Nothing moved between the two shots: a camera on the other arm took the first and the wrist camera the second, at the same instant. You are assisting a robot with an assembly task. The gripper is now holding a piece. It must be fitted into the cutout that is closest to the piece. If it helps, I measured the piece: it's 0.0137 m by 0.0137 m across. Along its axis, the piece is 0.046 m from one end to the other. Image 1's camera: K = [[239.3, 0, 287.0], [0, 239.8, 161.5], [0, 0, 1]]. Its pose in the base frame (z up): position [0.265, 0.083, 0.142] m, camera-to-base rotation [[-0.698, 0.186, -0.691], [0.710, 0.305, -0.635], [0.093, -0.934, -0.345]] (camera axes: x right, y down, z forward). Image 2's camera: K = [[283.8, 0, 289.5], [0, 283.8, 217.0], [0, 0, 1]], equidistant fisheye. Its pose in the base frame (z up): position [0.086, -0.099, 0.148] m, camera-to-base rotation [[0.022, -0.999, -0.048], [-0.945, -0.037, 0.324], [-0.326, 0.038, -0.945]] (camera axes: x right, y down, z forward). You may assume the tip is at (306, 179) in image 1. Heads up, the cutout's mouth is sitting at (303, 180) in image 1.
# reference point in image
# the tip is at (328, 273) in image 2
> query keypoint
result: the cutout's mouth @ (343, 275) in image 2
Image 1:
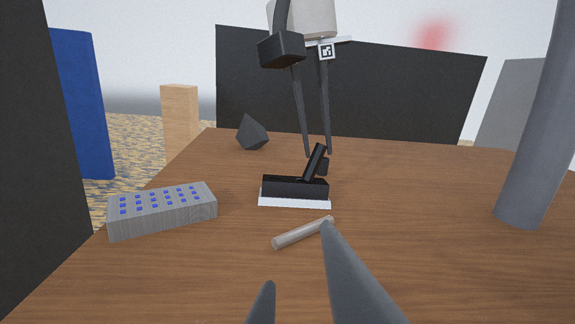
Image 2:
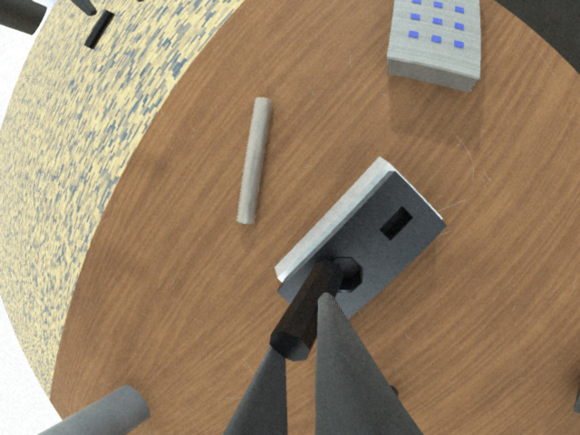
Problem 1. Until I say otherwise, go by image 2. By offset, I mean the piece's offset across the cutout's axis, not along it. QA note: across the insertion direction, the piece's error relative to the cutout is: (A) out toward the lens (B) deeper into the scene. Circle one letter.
A

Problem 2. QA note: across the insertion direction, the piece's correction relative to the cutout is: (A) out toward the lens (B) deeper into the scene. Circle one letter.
B

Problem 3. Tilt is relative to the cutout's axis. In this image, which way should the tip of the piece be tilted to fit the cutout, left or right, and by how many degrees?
Left, 10 degrees

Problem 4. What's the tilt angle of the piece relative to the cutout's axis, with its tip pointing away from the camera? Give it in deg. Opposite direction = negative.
-15

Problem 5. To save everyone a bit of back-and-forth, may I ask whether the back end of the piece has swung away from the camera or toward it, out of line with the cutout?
Away
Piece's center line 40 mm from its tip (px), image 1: (320, 148)
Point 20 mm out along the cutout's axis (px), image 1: (304, 164)
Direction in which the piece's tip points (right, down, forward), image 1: [-0.38, 0.91, 0.14]
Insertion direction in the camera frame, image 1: [-0.08, 0.98, 0.18]
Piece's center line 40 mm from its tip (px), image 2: (295, 335)
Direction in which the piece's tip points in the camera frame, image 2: [0.39, -0.38, 0.84]
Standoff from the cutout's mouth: 2.4 mm
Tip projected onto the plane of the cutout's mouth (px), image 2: (328, 271)
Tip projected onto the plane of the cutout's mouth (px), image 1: (306, 181)

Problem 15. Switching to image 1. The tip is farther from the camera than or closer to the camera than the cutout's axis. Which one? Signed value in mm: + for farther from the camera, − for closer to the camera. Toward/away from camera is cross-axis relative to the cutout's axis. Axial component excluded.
-5.3

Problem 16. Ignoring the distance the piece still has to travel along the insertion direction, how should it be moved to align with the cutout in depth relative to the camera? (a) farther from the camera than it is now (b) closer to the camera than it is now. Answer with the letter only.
a
